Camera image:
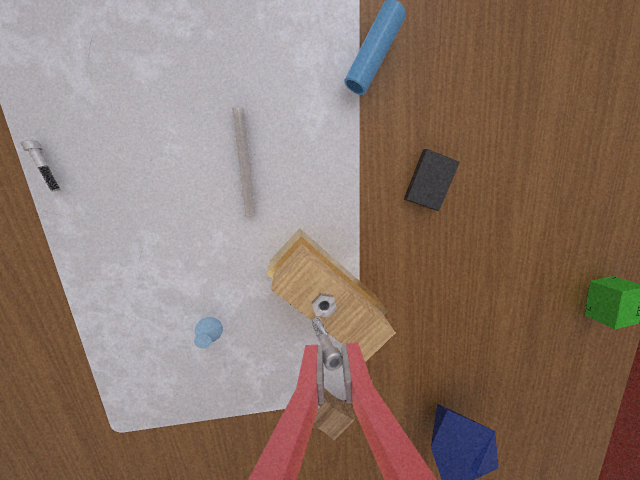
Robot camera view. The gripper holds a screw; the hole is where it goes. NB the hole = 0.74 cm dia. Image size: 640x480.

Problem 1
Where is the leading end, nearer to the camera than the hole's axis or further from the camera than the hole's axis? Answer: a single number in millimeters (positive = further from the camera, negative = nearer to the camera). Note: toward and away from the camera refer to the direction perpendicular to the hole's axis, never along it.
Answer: -3.9

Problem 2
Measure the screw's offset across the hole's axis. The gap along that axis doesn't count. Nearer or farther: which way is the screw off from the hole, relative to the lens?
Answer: Nearer

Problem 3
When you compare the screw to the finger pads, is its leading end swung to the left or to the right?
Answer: Left

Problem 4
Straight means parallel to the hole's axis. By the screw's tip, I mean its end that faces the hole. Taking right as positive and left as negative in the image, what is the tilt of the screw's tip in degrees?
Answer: -7.8°

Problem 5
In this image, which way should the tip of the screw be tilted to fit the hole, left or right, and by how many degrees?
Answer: Right, 7.8 degrees

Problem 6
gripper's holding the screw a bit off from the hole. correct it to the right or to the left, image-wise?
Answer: to the right

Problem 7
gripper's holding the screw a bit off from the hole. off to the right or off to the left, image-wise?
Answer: to the left

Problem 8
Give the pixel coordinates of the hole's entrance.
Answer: (324, 306)

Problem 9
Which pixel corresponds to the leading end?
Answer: (316, 320)

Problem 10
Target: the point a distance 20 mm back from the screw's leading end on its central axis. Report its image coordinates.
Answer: (325, 341)

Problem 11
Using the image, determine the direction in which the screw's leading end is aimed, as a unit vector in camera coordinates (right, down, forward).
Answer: [-0.26, -0.23, 0.94]

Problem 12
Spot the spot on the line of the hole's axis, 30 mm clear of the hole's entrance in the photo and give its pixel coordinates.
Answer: (331, 333)

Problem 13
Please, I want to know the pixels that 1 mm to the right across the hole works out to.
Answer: 1.4

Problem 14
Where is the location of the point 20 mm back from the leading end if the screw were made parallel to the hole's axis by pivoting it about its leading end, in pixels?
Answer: (320, 342)

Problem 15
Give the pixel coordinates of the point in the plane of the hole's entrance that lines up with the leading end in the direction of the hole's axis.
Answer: (313, 304)
